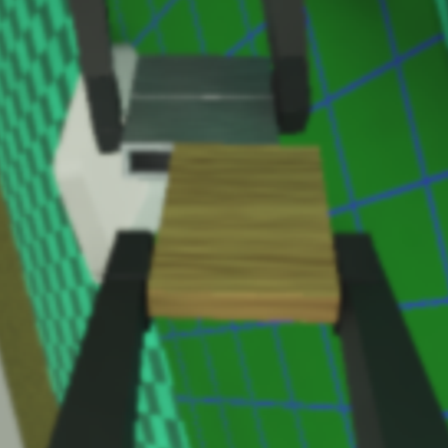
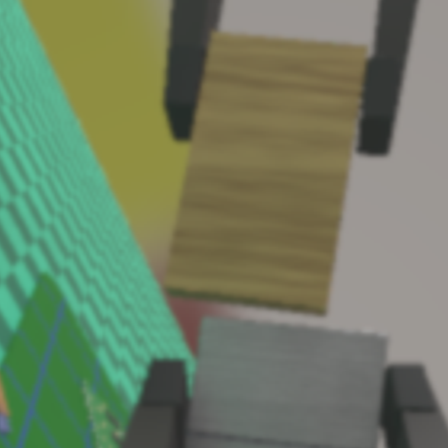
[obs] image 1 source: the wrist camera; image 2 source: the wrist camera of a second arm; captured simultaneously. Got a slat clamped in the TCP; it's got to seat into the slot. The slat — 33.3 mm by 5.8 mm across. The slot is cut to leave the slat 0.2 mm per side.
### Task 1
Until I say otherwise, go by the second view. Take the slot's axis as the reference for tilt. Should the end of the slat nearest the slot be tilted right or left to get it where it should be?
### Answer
right
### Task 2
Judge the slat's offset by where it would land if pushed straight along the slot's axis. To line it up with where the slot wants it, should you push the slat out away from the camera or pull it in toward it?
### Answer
Push out
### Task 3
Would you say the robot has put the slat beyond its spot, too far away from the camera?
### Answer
No
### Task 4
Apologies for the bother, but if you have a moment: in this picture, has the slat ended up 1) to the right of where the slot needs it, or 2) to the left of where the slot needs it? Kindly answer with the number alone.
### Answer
2
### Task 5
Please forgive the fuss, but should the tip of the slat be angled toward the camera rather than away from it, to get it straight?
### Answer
Yes
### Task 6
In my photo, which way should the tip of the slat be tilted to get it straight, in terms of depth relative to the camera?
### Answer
Toward the camera
